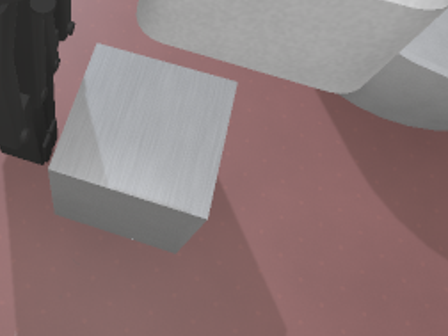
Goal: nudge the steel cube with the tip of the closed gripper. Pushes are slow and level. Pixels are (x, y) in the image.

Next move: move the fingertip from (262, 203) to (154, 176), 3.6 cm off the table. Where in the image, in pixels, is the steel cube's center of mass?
(138, 153)

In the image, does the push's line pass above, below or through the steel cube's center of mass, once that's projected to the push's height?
Below it

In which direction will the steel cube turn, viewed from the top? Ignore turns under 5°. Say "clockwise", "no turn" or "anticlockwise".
clockwise
